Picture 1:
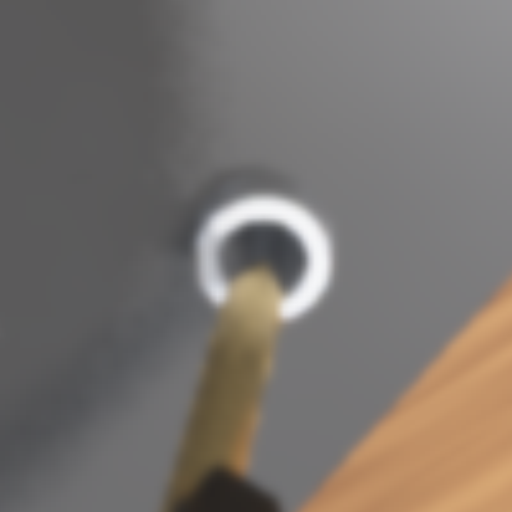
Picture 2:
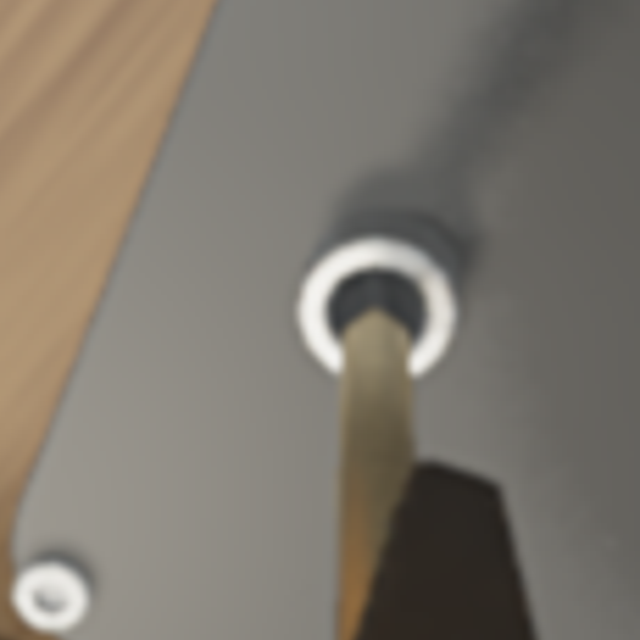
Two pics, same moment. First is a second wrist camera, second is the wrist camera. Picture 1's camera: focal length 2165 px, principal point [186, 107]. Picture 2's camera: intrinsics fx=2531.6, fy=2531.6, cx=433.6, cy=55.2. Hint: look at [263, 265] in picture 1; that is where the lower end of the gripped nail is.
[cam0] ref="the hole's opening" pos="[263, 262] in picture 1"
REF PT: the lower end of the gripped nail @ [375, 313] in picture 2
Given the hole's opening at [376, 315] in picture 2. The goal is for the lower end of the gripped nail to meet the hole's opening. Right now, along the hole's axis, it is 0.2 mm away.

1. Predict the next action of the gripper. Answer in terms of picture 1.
Tilt the gripped nail's back end 5° right and 2° closer to the camera, pivoting on its tip. Then slide it straight in.
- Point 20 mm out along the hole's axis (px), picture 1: [259, 355]
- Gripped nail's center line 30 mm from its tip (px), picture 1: [221, 424]
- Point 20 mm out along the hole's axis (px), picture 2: [356, 430]
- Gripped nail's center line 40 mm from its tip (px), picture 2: [378, 537]
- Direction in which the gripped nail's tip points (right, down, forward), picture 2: [-0.03, -0.25, 0.97]
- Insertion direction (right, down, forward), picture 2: [0.05, -0.31, 0.95]
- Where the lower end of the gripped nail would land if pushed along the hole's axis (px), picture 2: [375, 312]
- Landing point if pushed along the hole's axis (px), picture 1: [263, 264]
